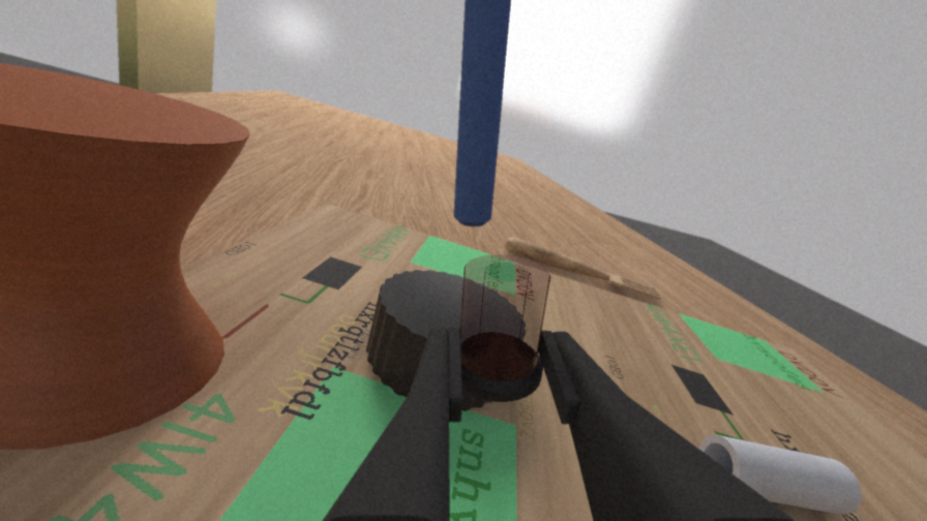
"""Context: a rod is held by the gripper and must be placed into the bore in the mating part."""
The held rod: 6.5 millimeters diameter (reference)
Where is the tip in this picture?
(472, 222)

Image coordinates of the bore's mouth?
(507, 271)

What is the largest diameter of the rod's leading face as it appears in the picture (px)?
25 px

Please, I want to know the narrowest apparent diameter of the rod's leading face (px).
8 px

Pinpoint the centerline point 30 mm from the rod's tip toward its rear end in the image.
(486, 22)

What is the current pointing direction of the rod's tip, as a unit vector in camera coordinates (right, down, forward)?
[-0.06, 0.91, 0.40]

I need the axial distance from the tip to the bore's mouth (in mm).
9.5 mm

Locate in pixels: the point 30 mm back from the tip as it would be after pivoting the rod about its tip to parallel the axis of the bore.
(486, 22)

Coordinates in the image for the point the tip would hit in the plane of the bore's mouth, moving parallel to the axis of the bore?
(468, 272)

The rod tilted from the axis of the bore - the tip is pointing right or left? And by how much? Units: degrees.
0 deg

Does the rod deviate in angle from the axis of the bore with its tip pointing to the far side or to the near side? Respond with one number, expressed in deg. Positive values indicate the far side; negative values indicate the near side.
0

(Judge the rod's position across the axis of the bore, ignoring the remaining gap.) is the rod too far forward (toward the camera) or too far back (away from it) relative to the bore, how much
too far forward, 1.8 mm

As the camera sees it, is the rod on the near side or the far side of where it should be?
the near side

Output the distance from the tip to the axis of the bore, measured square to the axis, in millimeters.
7.3 mm
